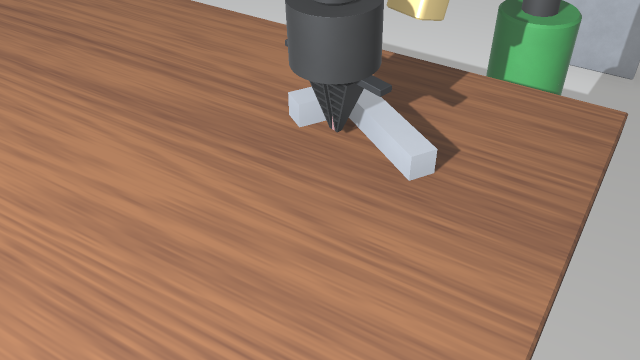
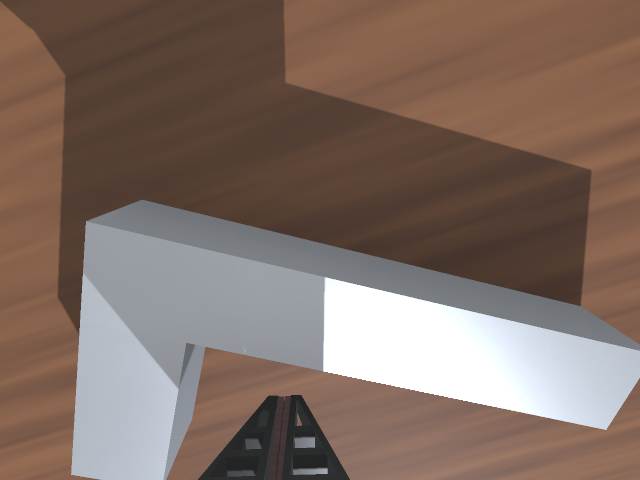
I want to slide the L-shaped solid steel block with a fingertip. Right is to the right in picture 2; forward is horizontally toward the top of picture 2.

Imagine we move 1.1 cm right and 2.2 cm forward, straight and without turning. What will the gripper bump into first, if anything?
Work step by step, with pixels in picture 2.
Path of the gripper's tip: [285, 402] to [324, 337]
Height above the table: 0.8 cm to 0.8 cm
After 1.9 cm, a finger hits the L-shaped solid steel block at [358, 376].
Answer: The L-shaped solid steel block
